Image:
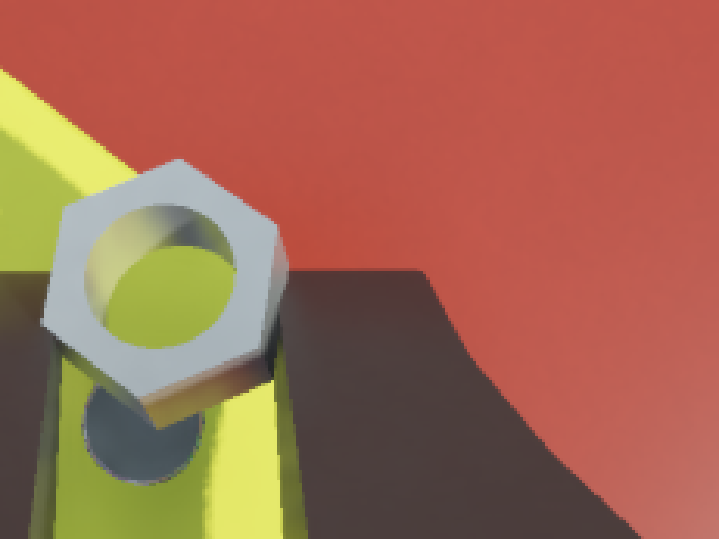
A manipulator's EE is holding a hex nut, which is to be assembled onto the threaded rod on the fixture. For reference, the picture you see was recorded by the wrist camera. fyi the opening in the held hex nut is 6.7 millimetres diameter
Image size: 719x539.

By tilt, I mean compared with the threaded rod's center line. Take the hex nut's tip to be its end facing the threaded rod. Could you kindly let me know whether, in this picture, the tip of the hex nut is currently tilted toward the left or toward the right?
The tip is tilted toward the right.
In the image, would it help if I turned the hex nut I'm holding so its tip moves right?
No
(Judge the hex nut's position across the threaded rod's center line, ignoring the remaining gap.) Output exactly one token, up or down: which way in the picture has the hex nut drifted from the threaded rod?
up
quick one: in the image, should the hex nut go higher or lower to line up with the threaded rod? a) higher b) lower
b
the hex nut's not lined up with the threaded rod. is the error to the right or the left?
to the right
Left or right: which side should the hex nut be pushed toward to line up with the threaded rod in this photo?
left
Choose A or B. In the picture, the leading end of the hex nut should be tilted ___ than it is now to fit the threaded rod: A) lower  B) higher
B
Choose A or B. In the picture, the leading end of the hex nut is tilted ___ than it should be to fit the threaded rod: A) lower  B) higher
A
